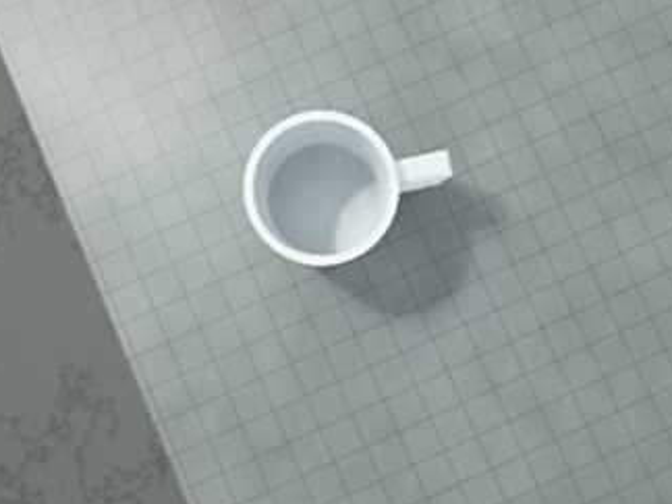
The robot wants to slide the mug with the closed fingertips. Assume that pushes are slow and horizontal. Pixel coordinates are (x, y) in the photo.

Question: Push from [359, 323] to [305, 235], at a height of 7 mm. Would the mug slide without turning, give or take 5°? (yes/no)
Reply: no
